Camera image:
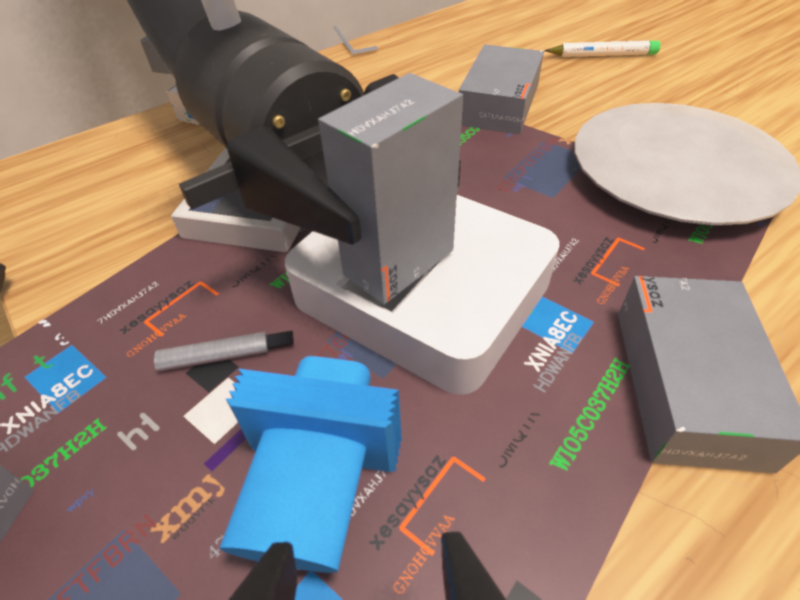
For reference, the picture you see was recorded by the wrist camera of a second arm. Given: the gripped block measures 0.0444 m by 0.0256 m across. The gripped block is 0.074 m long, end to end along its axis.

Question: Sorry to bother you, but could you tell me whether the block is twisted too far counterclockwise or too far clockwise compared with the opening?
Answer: Clockwise

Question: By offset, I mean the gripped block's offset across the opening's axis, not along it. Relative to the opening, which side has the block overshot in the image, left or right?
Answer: Right

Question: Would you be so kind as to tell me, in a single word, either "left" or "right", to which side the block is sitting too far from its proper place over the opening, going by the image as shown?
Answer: right

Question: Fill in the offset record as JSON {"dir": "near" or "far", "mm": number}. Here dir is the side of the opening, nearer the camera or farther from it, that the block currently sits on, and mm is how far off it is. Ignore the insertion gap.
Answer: {"dir": "near", "mm": 1.3}

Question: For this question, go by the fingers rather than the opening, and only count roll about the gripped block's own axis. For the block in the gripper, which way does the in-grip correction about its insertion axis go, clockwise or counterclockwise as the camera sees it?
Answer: clockwise

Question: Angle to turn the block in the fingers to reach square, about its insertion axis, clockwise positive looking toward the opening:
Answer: +7°
